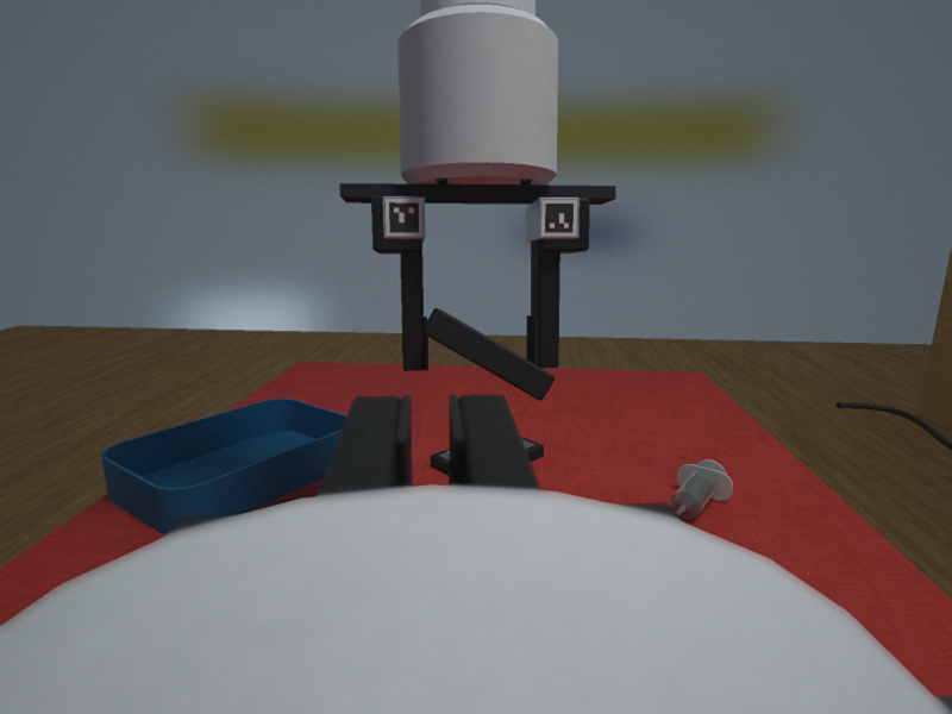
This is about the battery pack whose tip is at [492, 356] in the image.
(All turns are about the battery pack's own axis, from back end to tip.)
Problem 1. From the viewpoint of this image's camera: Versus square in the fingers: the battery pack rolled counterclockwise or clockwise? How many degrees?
clockwise, 31°
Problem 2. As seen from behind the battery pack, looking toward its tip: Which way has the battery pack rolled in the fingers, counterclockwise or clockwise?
counterclockwise
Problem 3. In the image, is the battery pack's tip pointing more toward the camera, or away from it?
toward
